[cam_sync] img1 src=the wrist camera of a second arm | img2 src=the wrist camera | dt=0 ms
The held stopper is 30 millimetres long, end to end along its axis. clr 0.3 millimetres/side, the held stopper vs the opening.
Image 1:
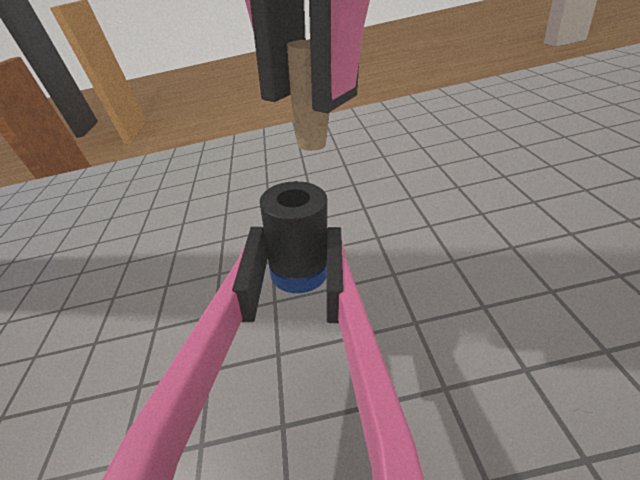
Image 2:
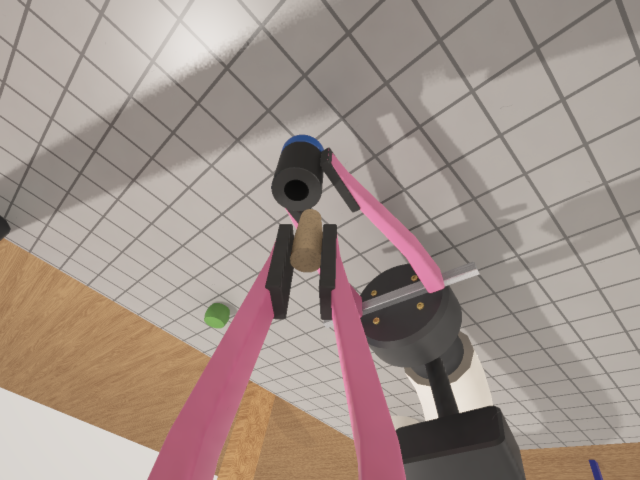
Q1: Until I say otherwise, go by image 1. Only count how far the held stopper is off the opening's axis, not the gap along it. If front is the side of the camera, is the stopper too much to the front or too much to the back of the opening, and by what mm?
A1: Too much to the front, 5.3 mm.
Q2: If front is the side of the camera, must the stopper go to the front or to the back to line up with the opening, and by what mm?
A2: To the back, 5.3 mm.
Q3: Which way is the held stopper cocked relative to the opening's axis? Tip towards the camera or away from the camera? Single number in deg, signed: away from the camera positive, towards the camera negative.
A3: -1
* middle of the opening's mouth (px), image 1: (293, 198)
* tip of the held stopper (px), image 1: (311, 144)
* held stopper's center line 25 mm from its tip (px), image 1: (310, 63)
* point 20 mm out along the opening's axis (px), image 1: (289, 150)
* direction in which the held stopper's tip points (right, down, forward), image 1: [0.00, 0.78, 0.63]
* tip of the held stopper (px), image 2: (311, 217)
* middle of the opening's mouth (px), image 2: (296, 190)
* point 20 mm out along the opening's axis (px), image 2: (292, 212)
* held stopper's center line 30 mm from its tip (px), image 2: (306, 260)
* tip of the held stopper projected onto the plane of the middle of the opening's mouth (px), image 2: (314, 190)
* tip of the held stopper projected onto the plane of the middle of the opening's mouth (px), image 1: (313, 204)
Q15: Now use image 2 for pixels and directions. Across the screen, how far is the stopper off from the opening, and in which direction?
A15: 9.1 mm to the right
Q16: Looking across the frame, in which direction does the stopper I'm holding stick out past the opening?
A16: To the right.
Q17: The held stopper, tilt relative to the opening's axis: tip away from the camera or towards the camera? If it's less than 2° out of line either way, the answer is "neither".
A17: neither
